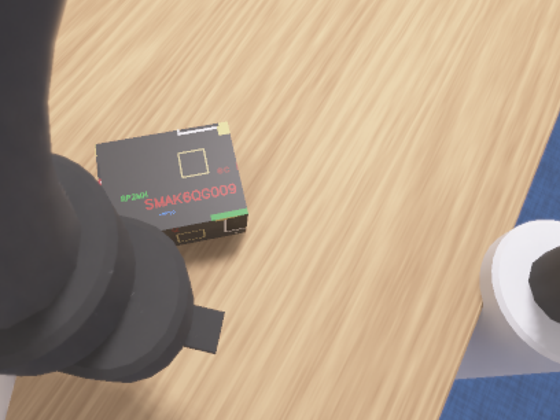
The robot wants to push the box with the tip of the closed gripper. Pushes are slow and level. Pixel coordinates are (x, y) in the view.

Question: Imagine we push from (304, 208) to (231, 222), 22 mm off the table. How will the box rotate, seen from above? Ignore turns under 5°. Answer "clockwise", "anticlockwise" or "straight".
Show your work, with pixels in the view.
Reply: In the view, it goes mostly left.
The center of mass is at (172, 189).
The push's line passes below the center of mass.
Pushing left, below the center of mass, turns it clockwise.
Answer: clockwise
